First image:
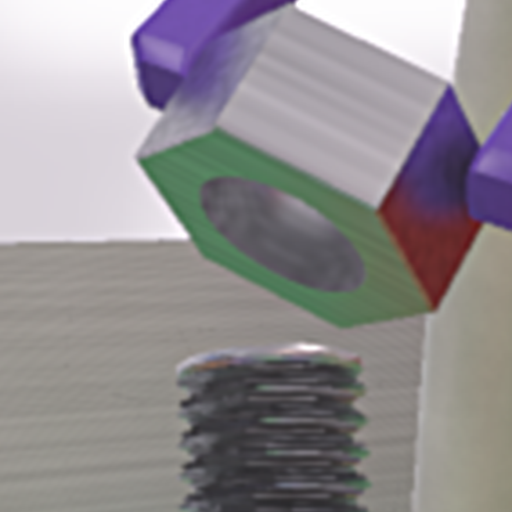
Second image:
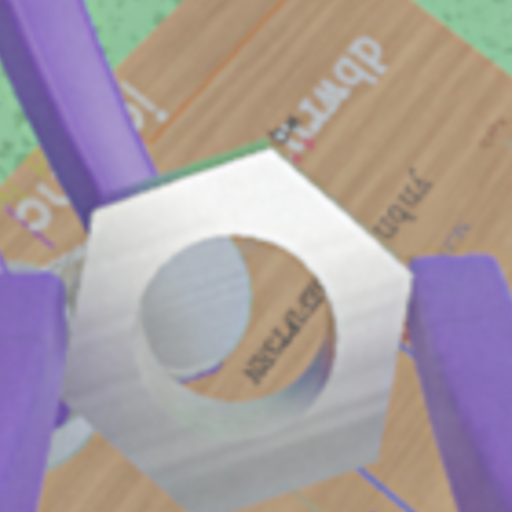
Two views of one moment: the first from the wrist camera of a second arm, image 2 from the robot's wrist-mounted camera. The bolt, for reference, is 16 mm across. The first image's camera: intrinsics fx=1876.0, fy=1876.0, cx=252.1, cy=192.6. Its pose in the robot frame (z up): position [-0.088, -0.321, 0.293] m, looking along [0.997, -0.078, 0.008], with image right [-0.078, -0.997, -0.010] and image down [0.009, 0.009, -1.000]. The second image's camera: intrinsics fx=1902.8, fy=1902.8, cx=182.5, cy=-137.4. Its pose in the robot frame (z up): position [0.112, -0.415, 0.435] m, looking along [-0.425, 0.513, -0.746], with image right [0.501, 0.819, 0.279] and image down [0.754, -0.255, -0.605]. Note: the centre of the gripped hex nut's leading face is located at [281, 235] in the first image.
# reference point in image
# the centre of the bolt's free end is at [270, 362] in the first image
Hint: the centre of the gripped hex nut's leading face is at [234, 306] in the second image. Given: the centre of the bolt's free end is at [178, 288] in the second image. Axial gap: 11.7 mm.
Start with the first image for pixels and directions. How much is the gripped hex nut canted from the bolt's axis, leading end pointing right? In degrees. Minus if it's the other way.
-30
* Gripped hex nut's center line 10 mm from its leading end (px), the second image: [234, 327]
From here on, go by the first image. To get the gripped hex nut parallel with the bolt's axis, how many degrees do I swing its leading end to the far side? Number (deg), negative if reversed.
+13
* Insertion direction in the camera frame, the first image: [0.04, 0.96, -0.28]
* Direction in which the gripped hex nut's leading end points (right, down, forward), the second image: [0.02, 0.06, 1.00]
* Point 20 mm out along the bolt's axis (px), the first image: [261, 132]
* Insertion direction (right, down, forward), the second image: [-0.41, 0.38, 0.83]
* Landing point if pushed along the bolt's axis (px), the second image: [178, 330]
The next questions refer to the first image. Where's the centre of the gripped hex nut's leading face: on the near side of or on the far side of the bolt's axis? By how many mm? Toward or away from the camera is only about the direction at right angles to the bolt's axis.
Far side, 4 mm
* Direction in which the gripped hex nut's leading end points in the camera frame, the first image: [-0.48, 0.78, -0.41]
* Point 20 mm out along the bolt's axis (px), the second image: [276, 242]
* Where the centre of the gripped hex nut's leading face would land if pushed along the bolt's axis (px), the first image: [287, 370]
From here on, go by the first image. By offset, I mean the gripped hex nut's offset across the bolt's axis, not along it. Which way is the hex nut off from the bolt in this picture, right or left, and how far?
Right, 1 mm
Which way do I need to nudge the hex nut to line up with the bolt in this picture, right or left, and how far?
Left, 1 mm
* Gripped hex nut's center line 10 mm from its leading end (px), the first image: [334, 146]
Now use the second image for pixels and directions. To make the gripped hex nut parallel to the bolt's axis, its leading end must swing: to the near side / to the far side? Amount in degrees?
Near side, 32°
